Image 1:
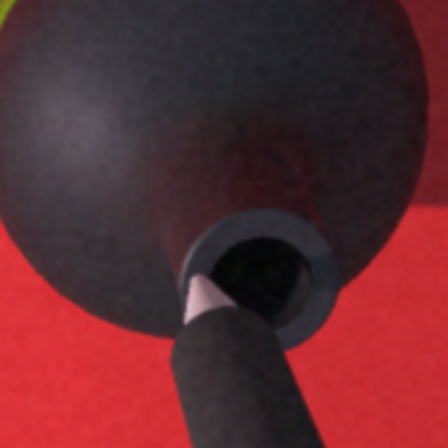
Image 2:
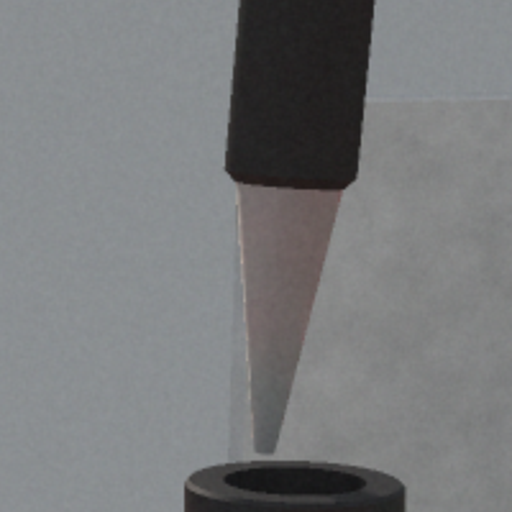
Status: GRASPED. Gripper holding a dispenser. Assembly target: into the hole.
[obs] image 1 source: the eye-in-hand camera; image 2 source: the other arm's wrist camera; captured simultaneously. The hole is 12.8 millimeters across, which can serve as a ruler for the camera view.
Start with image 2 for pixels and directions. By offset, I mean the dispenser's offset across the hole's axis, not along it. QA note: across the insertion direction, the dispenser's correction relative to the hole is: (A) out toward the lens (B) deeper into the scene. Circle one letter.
A
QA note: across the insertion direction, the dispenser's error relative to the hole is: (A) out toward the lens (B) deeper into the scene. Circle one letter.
B
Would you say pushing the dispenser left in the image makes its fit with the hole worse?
Yes
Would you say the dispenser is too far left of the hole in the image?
Yes
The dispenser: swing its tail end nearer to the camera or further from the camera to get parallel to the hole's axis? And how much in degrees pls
2 deg nearer
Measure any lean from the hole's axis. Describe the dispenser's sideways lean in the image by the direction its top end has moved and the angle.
Right, 3°
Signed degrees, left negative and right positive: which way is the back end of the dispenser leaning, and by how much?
+3°
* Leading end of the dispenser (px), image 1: [199, 281]
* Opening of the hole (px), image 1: [260, 285]
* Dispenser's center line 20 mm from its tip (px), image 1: [219, 340]
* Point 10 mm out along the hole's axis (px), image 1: [272, 318]
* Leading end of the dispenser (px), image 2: [264, 452]
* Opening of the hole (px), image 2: [294, 480]
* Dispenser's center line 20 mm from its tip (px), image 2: [284, 235]
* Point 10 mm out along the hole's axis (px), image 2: [298, 370]
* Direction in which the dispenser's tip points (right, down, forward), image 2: [-0.06, 0.98, 0.21]
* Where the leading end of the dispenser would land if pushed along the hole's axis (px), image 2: [263, 464]
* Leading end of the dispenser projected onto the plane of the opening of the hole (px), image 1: [198, 278]
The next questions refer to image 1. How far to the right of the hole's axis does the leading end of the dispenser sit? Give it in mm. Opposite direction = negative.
-7
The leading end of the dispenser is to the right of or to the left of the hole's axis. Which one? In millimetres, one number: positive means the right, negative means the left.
-7
